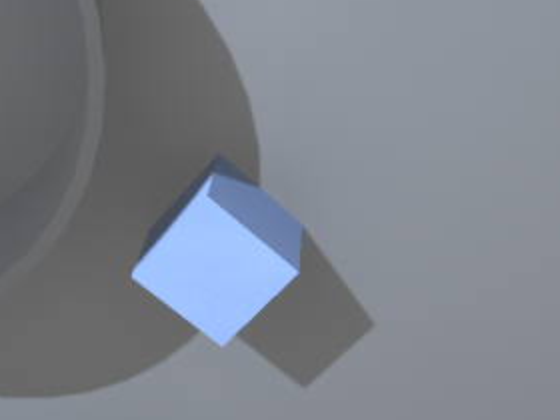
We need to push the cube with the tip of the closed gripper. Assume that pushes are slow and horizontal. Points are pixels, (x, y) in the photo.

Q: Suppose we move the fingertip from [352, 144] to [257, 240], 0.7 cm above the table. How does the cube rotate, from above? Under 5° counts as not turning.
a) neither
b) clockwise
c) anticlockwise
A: b
